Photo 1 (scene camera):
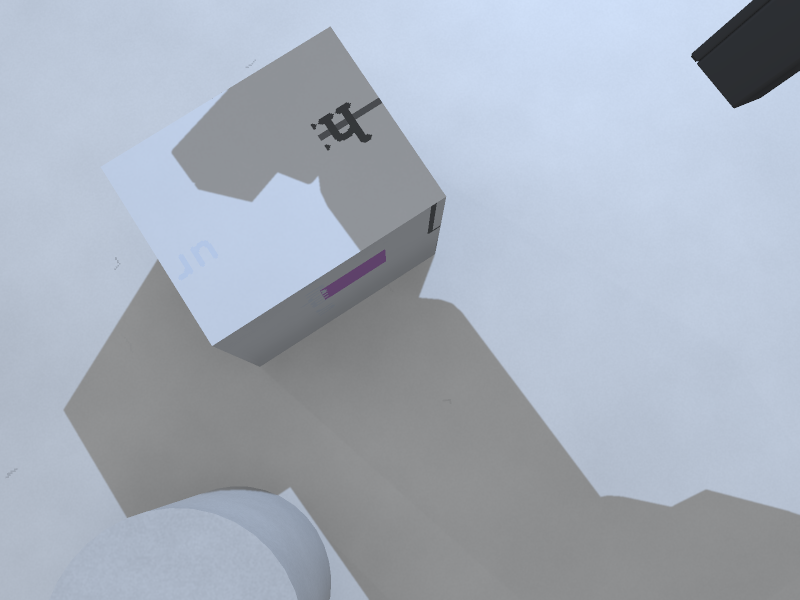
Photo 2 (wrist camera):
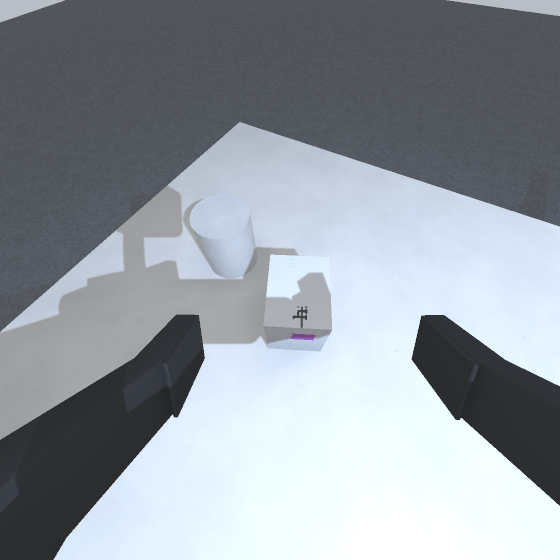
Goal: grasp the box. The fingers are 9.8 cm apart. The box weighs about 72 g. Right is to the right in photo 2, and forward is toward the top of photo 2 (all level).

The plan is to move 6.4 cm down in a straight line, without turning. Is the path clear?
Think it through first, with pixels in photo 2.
Path of the gripper's tip: [308, 337] to [300, 363]
Height above the table: 15.5 cm to 9.1 cm
Nothing is in the way.
Answer: Yes.
